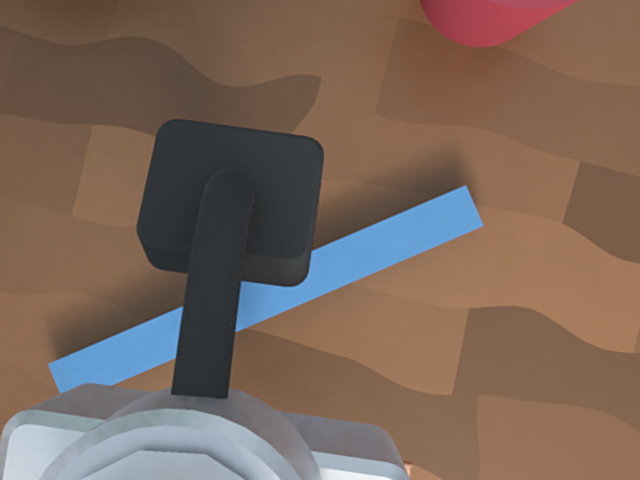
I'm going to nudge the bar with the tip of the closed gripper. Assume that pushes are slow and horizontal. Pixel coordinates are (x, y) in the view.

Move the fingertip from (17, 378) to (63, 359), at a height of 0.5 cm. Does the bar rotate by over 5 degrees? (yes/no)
no
